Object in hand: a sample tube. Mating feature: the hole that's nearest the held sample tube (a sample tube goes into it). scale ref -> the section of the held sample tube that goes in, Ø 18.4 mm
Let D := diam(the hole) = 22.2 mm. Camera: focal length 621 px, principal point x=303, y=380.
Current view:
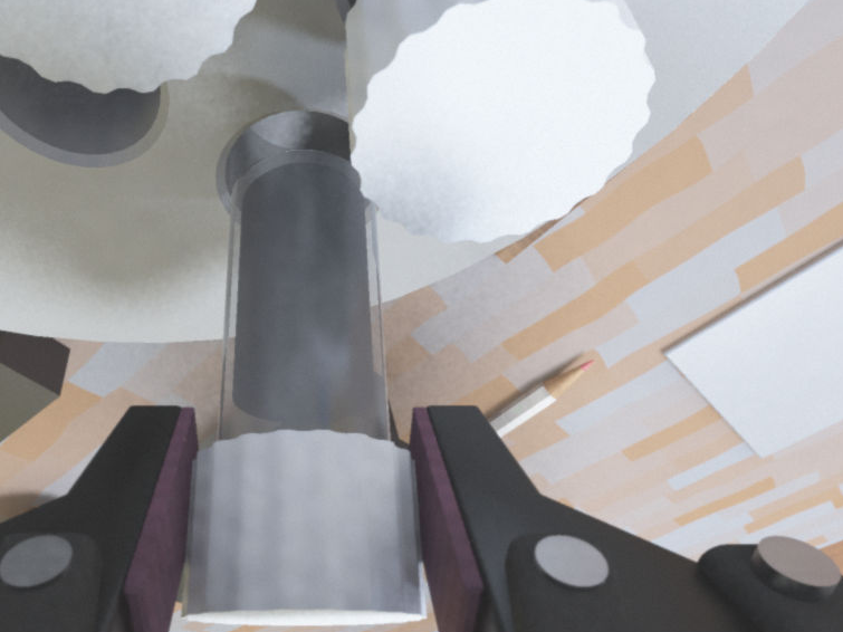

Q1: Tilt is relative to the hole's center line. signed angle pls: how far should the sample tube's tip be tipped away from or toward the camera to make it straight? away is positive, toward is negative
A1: +7.7°

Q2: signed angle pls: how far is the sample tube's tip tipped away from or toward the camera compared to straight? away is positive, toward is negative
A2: -7.7°

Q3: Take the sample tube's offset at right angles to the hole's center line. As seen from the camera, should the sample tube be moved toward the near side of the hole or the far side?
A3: far

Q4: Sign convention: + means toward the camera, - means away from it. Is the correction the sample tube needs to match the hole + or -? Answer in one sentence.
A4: The correction is -.
